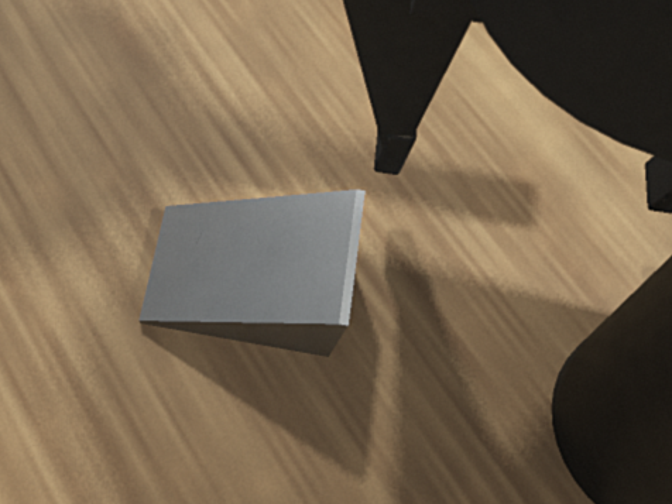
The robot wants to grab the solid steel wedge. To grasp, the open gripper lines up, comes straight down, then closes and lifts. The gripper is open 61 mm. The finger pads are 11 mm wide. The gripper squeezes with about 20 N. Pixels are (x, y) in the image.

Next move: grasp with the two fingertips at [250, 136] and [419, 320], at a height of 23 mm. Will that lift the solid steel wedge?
No
